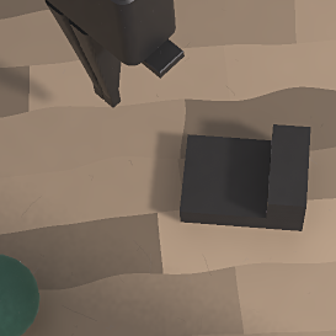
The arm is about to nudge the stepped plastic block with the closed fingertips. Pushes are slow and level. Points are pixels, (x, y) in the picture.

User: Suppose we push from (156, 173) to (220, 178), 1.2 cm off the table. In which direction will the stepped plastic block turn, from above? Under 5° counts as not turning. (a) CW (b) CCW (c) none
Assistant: c
